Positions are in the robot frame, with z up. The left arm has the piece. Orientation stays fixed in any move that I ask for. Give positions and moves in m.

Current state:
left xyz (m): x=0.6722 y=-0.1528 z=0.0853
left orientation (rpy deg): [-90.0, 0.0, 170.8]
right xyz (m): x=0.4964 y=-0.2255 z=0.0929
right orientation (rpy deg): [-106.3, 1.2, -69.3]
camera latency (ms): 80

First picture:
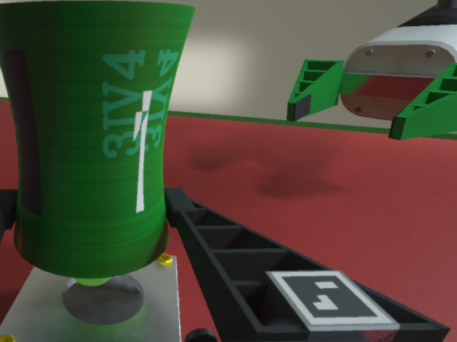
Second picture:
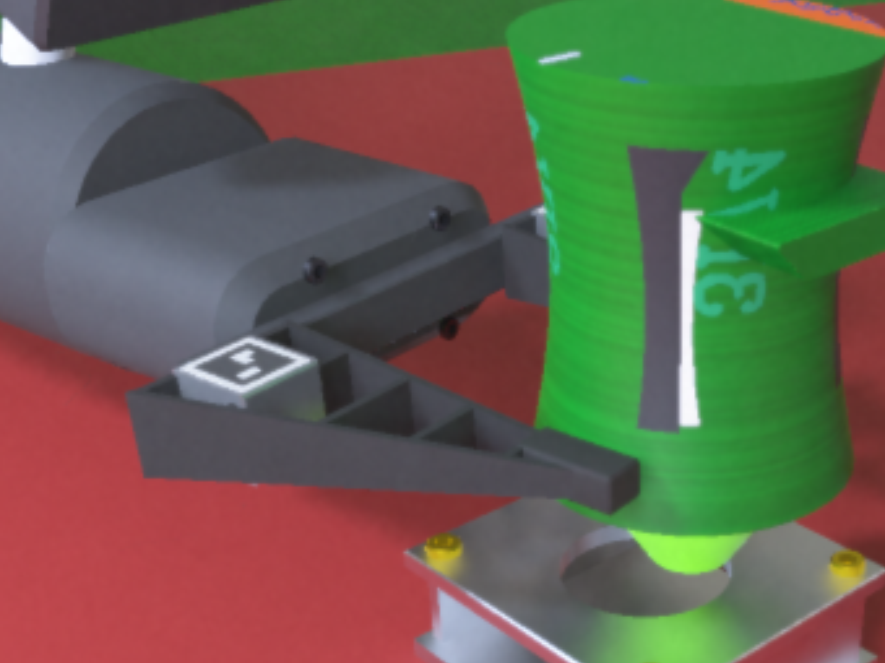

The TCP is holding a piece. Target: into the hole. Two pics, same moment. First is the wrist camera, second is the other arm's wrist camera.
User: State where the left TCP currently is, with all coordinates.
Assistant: x=0.6722 y=-0.1528 z=0.0853
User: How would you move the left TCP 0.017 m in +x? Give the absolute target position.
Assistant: x=0.6892 y=-0.1528 z=0.0853
